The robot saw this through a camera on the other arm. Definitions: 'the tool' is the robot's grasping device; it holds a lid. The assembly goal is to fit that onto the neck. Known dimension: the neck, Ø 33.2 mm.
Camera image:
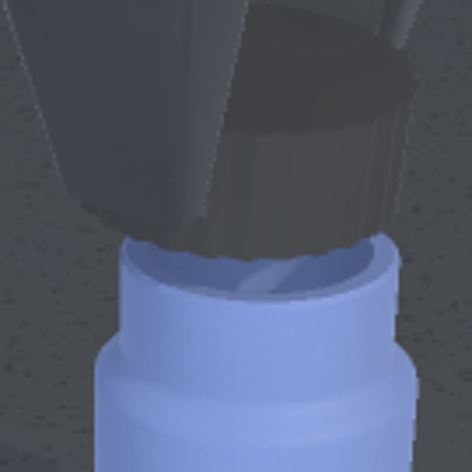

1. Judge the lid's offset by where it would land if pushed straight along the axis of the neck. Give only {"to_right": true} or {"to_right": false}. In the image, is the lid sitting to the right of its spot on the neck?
{"to_right": false}
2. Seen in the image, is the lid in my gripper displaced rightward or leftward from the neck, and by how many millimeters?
Leftward, 3.5 mm
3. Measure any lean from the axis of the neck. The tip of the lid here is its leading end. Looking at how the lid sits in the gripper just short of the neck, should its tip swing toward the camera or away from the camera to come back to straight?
Its tip should swing 5° toward the camera.
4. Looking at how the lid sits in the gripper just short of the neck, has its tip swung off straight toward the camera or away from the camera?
Its tip has swung 5° away from the camera.
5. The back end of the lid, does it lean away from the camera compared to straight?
No
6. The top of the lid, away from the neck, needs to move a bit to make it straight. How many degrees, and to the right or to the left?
3° to the left
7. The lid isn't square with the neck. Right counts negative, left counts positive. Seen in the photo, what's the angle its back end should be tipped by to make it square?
3°
